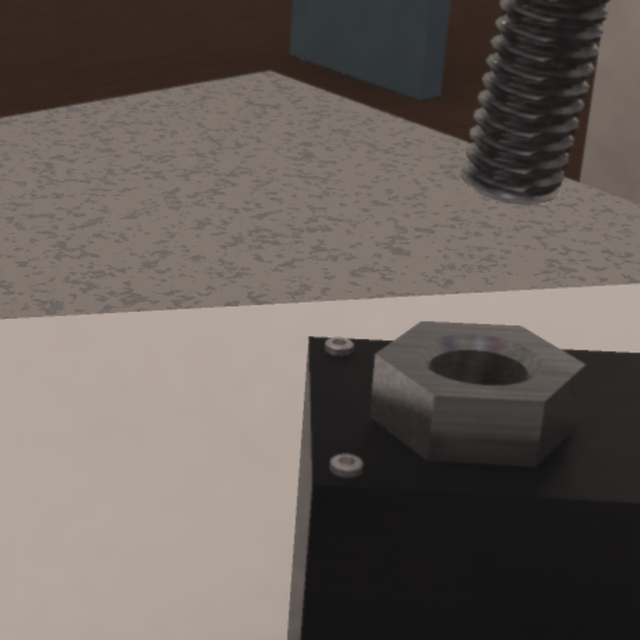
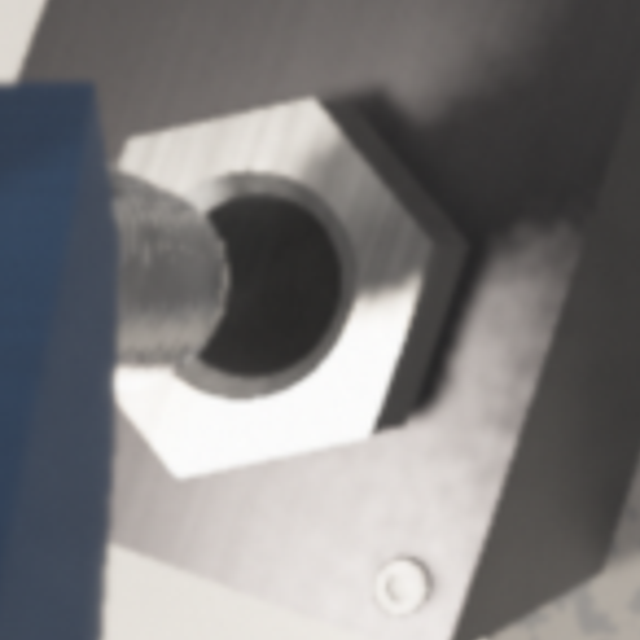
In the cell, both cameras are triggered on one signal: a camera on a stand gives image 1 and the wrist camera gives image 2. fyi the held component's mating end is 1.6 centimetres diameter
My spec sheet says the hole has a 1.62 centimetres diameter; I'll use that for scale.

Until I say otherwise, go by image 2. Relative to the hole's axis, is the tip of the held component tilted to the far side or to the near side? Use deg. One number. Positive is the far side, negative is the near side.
5.9

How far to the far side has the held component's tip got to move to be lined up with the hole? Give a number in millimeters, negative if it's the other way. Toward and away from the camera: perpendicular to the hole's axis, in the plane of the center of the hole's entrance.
1.8

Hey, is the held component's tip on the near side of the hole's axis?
yes
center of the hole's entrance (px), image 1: (479, 359)
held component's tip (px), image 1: (508, 185)
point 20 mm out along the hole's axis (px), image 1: (493, 246)
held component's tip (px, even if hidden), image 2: (128, 285)
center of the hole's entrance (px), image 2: (246, 285)
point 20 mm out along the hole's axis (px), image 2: (159, 288)
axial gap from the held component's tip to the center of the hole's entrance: 30.7 mm
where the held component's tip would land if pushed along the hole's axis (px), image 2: (265, 280)
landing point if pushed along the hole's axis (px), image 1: (486, 363)

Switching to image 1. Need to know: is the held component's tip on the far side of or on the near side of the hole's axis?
near side
